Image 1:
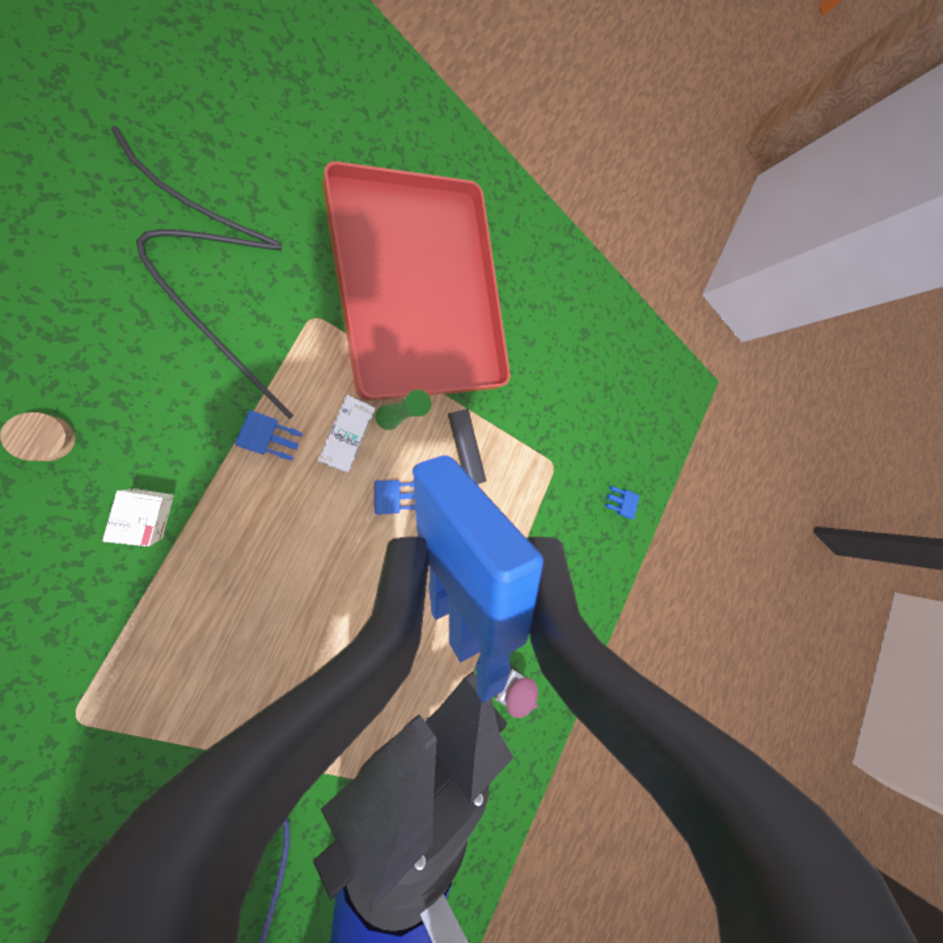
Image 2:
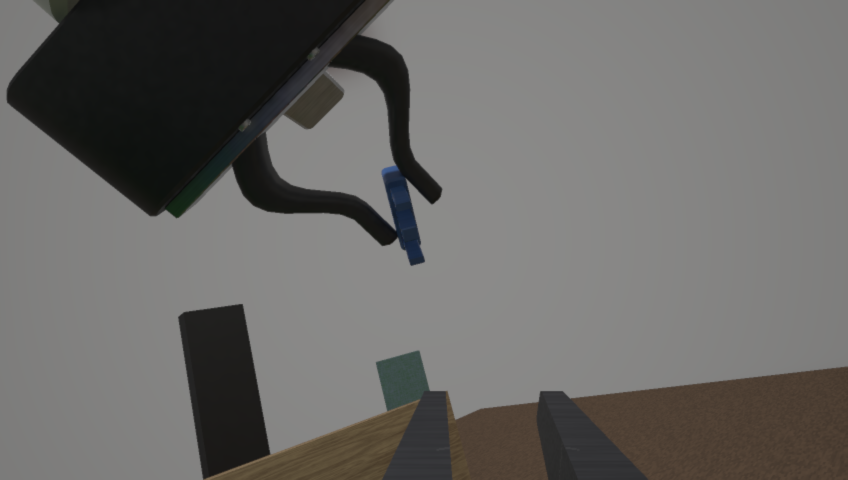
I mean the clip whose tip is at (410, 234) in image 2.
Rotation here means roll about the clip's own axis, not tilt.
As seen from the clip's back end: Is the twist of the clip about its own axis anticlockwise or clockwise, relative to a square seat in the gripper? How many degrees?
30 deg anticlockwise

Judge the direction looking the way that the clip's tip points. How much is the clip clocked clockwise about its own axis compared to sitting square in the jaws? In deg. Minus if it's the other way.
-30

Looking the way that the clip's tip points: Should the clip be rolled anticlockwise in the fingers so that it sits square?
no

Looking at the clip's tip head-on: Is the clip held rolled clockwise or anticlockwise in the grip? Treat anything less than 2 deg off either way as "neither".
clockwise
